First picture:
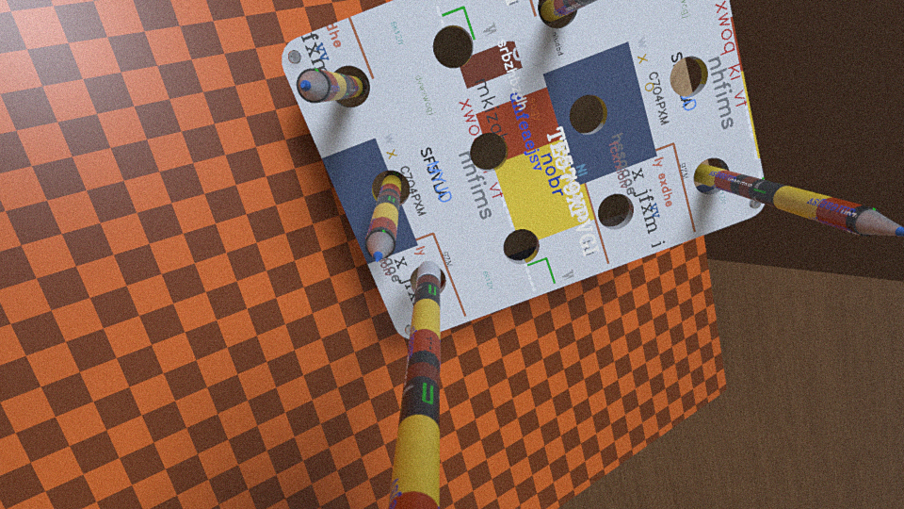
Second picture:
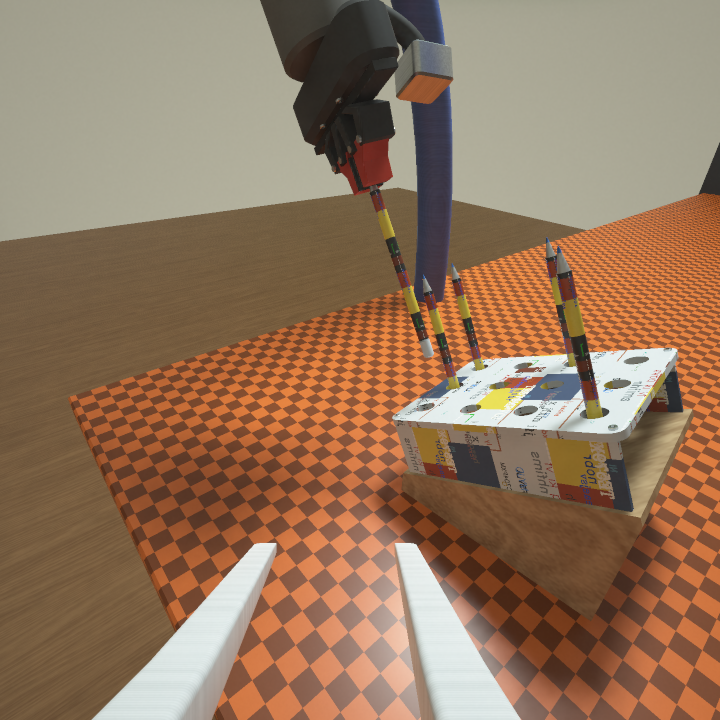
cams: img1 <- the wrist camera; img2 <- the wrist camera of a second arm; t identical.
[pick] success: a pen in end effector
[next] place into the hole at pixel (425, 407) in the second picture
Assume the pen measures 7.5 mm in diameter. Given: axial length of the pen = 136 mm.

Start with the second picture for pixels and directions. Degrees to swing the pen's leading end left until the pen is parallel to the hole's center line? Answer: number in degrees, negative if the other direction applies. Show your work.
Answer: Leading end at [429, 356]
50 mm back along its center line: [407, 291]
If it were straight, that would be at [410, 291]
The difference has a component of 2.5 px left
At about 1.42 px/mm, that's 2.5 / 1.42 = 1.8 mm
Its tail end leans asin(1.8 / 50) = 2° that way, so its leading end points right
So: 2

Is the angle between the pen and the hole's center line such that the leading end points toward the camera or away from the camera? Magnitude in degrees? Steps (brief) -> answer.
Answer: If it were straight, the pen would be seen about 76° from end-on
It's seen about 78° from end-on
Its tail end leans 78 - 76 = 2° away from the camera, so its leading end points toward the camera
So: 2 degrees toward

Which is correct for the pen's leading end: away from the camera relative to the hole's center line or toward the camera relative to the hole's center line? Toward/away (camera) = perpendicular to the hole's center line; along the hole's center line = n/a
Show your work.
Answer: The second picture: leading end at [429, 356], hole at [425, 407]
The first picture: leading end at [429, 270], hole at [428, 281]
Let g be the gap along the axis, d the offset away from the second picture's camera, and s the offset to the right in the second picture
s ≈ 13.4 mm
In the second picture it looks 34.5 mm out along the axis: 0.94 g + 0.34 d - 0.01 s = 34.5
In the first picture it looks 0.7 mm across the axis (right is positive): -0.85 d + 0.53 s = 0.7
Solving: g = 34.1 mm, d = 7.5 mm
So: Away

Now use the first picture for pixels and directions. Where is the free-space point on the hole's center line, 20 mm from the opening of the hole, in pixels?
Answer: [429, 299]

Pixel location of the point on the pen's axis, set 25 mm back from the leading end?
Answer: [427, 299]

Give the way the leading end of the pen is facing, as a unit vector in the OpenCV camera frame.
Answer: [-0.02, -0.29, 0.96]

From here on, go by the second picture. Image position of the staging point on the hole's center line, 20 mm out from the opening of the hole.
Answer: [417, 382]

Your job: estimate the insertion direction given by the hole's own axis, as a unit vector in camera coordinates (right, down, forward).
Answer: [0.30, 0.93, 0.20]

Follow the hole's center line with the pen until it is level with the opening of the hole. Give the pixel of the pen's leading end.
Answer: [442, 399]

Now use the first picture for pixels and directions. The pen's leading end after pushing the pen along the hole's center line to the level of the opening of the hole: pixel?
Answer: [426, 243]
